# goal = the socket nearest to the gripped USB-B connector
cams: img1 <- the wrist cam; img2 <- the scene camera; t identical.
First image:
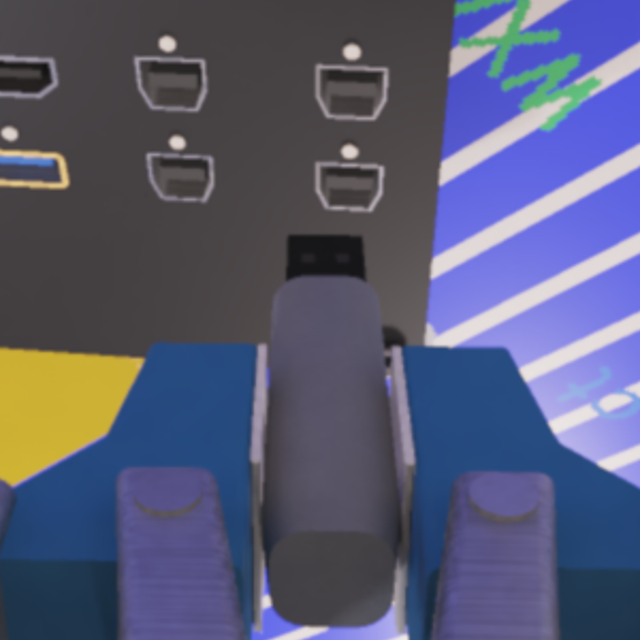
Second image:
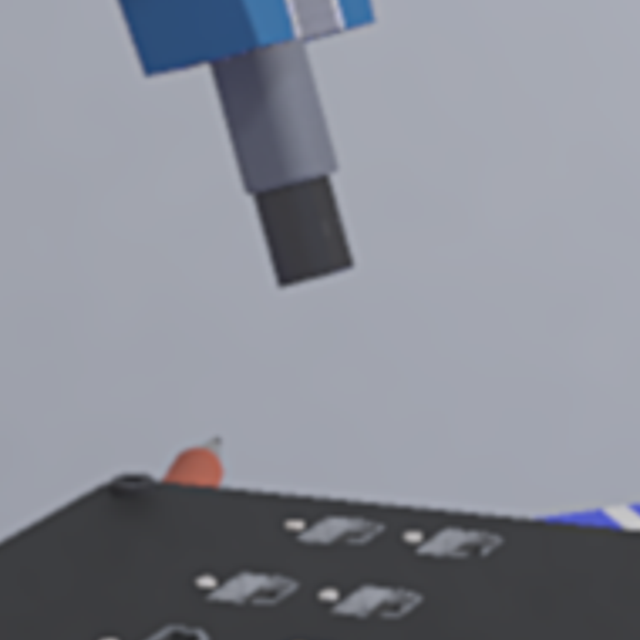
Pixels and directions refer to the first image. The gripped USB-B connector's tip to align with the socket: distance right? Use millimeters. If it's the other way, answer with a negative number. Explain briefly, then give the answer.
Tip at (324,264), socket at (351,93)
Gap along the axis ≈ 32.9 mm
Pushed straight in, it lands at (345,81)
Its miss has a component of 6.9 px left
Scale that way ≈ 7.82 px/mm
Offset = 6.9 / 7.82 = 0.9 mm
Final answer: +0.9
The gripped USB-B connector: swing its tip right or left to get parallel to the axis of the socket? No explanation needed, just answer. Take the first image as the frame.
right
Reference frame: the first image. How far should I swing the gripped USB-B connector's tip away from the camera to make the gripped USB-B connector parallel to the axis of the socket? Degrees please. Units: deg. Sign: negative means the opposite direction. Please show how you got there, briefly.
Tip at (324,264)
30 mm back along its center line: (328,424)
If it were straight, that would be at (297,498)
The difference has a component of 62.2 px towards the camera
At about 6.7 px/mm, that's 62.2 / 6.7 = 9.3 mm
Its back end leans asin(9.3 / 30) = 18° that way, so its tip points away from the camera
Final answer: -18
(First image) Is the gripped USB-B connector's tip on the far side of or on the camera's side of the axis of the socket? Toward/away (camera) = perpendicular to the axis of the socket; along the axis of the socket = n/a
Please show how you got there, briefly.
The first image: tip at (324,264), socket at (351,93)
The second image: tip at (319,277), socket at (343,531)
Let g be the gap along the axis, d the offset away from the first image's camera, and s the offset to the right in the first image
s ≈ -0.9 mm
In the first image it looks 18.6 mm out along the axis: 0.61 g + 0.8 d = 18.6
In the second image it looks 31.4 mm out along the axis: 0.95 g - 0.16 d + 0.26 s = 31.4
Solving: g = 33.0 mm, d = -1.9 mm
Final answer: camera's side
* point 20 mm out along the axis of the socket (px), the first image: (339,196)
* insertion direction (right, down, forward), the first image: [0.11, -0.68, 0.72]
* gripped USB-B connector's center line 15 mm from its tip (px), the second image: (286,160)
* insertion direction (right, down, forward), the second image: [-0.01, 0.97, 0.23]
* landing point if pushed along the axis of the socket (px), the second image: (327,532)
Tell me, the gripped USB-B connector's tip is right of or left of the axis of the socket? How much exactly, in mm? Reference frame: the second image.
1.9 mm left
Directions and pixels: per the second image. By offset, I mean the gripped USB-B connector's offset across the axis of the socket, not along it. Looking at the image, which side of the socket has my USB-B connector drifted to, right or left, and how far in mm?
Left, 1.9 mm
